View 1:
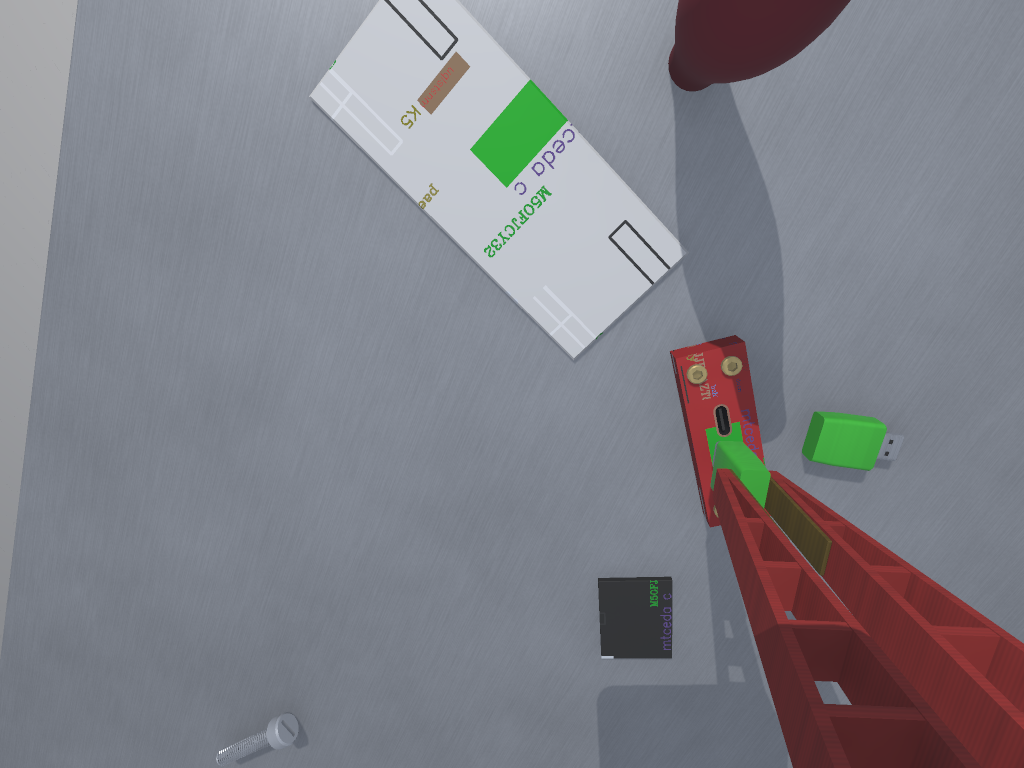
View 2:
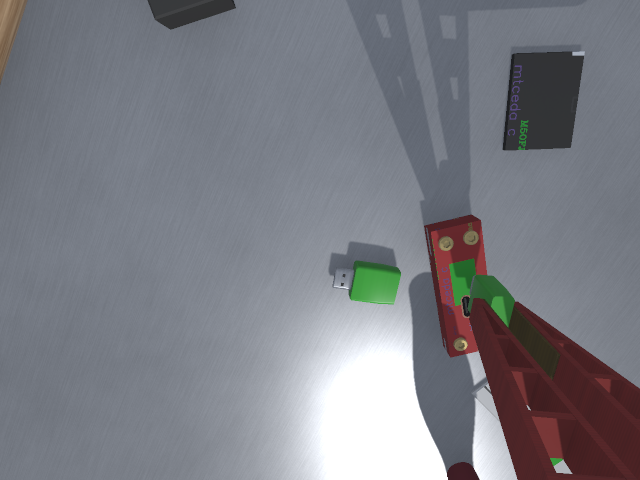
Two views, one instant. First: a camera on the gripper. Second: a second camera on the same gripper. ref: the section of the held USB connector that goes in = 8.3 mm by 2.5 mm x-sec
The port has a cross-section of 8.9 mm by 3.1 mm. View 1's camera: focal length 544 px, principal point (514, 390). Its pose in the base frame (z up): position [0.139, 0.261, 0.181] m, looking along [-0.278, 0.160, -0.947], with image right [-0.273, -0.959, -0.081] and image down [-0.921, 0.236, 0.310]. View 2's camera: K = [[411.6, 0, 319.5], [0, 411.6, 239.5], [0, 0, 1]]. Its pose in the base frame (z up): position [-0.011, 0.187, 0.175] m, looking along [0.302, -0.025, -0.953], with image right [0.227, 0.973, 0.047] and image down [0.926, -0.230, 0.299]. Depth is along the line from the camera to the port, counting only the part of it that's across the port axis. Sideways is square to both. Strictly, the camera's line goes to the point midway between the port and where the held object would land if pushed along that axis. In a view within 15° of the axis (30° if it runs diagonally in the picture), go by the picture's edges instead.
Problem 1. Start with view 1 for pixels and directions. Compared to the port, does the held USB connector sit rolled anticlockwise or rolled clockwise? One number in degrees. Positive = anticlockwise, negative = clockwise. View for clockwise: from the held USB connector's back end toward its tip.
-18
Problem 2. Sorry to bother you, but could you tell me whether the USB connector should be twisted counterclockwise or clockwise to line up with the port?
Counterclockwise
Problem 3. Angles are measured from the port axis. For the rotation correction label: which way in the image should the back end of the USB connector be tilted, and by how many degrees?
Left, 4°
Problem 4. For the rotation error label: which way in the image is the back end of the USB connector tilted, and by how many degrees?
Right, 4°
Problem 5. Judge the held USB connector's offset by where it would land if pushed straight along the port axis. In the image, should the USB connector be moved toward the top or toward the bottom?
Top
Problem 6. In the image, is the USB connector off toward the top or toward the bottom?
Bottom
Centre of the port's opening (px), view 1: (722, 420)
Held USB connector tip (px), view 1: (717, 454)
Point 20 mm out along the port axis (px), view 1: (745, 450)
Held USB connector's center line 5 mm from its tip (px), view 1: (724, 461)
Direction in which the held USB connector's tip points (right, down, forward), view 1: [0.02, -0.30, 0.95]
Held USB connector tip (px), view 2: (474, 285)
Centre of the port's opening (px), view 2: (466, 306)
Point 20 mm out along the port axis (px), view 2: (489, 333)
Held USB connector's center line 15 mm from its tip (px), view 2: (489, 303)
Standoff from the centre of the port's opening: 2 mm
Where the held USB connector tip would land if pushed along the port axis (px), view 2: (472, 283)
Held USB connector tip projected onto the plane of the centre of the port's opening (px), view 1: (716, 452)
